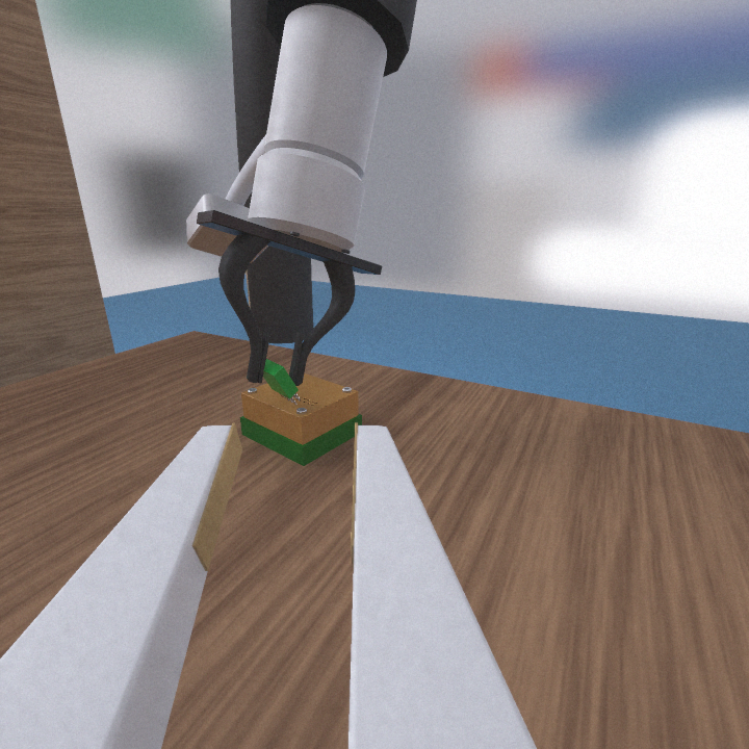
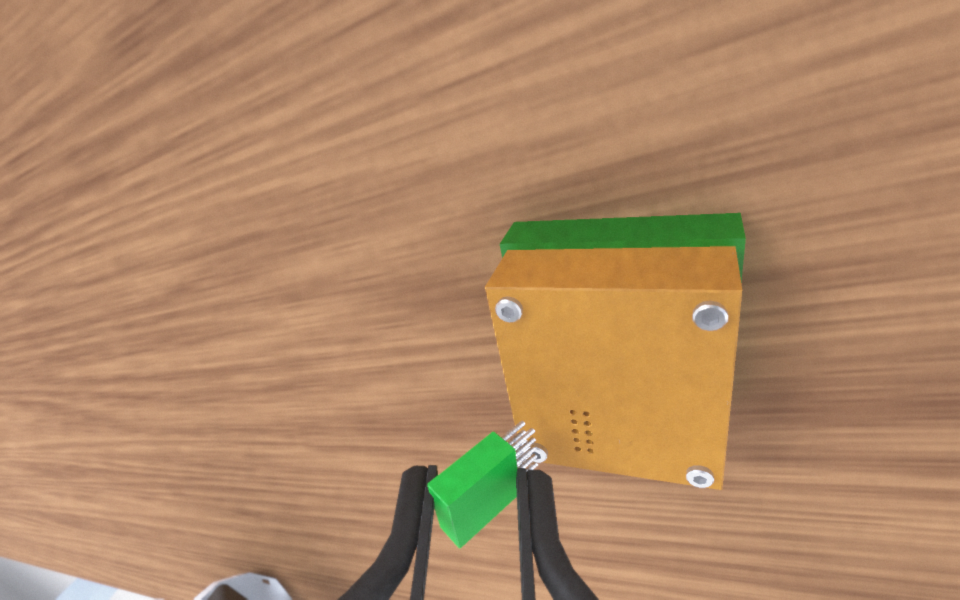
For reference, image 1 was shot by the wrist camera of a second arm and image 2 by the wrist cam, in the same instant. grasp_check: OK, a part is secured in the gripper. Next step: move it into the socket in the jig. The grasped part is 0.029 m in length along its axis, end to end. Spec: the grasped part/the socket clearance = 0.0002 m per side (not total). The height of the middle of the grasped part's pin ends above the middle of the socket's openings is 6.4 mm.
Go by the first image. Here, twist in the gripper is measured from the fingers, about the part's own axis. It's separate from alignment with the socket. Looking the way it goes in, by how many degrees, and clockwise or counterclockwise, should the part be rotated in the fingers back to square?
It should be rotated 12° clockwise back to square.

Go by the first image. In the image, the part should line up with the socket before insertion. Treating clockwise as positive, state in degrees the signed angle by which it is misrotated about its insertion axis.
+6°

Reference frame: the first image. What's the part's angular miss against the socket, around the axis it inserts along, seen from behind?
6 degrees clockwise

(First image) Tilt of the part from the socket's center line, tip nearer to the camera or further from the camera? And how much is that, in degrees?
further, 20 degrees

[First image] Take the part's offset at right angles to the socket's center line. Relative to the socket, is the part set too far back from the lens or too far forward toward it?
Too far forward toward the lens, 8.1 mm.

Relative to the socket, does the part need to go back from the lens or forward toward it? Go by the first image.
Back from the lens, 8.1 mm.

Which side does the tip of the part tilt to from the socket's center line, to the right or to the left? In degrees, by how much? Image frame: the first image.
right, 22 degrees
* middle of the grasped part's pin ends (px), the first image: (291, 398)
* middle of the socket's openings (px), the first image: (306, 401)
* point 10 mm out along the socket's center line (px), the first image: (305, 387)
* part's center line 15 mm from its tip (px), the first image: (280, 382)
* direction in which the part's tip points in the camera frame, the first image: [0.31, 0.67, 0.68]
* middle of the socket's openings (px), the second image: (581, 432)
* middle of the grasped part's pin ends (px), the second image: (529, 443)
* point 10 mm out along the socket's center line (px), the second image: (575, 462)
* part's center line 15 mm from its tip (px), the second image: (488, 479)
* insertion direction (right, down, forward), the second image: [0.33, -0.54, 0.77]
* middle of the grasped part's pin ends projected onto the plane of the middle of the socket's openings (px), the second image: (535, 425)
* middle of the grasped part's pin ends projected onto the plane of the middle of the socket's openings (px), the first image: (291, 407)

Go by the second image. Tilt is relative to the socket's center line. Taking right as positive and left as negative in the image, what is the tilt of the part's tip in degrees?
28°

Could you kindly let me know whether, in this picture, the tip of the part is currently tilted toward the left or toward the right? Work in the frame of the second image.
The tip is tilted toward the right.
